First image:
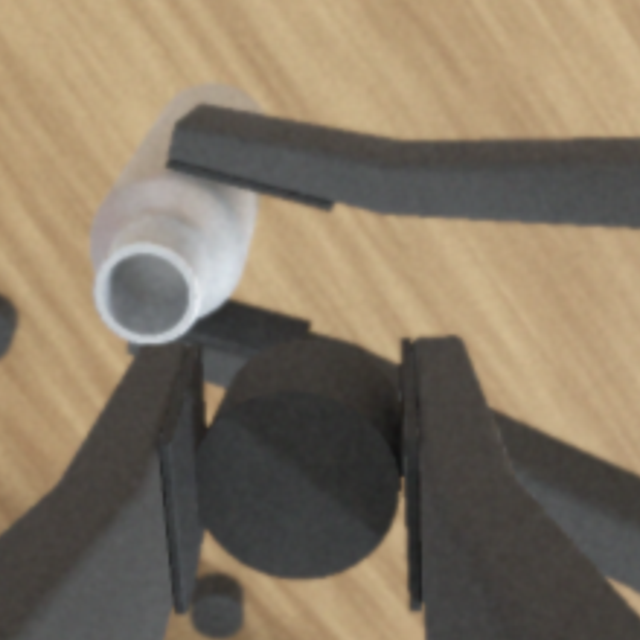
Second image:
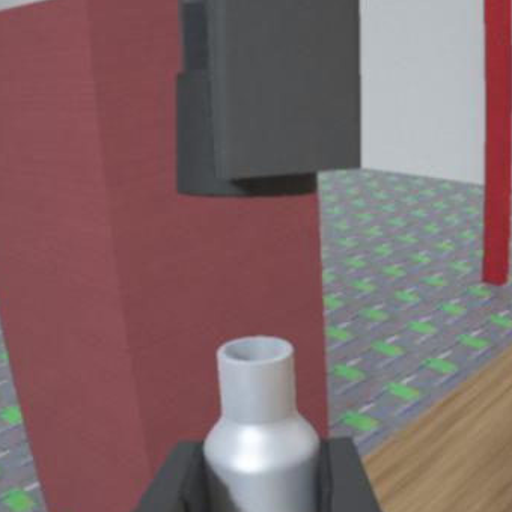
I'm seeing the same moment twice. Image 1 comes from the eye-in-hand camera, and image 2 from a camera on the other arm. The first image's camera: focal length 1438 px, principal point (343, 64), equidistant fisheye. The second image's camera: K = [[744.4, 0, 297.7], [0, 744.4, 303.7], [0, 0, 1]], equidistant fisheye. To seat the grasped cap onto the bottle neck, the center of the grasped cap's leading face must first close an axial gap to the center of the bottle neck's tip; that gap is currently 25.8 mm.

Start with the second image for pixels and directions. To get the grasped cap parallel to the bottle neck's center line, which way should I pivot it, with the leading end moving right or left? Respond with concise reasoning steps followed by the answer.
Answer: Leading end at (246, 191)
10 mm back along its center line: (247, 103)
If it were straight, that would be at (241, 104)
The difference has a component of 5.2 px right
At about 8.94 px/mm, that's 5.2 / 8.94 = 0.6 mm
Its rear end leans asin(0.6 / 10) = 3° that way, so its leading end points left
Final answer: right

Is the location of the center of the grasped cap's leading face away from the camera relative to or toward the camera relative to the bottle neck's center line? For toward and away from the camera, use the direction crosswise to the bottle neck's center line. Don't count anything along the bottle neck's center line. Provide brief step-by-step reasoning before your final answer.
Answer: The second image: leading end at (246, 191), bottle neck at (254, 349)
The first image: leading end at (312, 427), bottle neck at (145, 294)
Let g be the gap along the axis, d the offset away from the second image's camera, and s the offset to the right in the second image
s ≈ 0.2 mm
In the second image it looks 17.8 mm out along the axis: 0.94 g + 0.35 d = 17.8
In the first image it looks 17.5 mm across the axis (right is positive): -0.96 d - 0.27 s = 17.5
Solving: g = 25.7 mm, d = -18.3 mm
Final answer: toward

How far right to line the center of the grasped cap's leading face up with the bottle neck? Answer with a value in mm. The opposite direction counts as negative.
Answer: -0.2

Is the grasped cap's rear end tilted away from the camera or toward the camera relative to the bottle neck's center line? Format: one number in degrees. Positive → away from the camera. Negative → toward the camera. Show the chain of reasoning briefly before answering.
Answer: If it were straight, the grasped cap would be seen about 82° from end-on
It's seen about 86° from end-on
Its rear end leans 86 - 82 = 4° away from the camera, so its leading end points toward the camera
Final answer: 4
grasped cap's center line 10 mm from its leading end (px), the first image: (299, 471)
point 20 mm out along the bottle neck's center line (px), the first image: (113, 369)
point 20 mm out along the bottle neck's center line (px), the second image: (246, 214)
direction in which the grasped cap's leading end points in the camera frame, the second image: [-0.01, 0.97, 0.23]
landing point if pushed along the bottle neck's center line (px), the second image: (259, 400)
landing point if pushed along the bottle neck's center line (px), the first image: (321, 321)
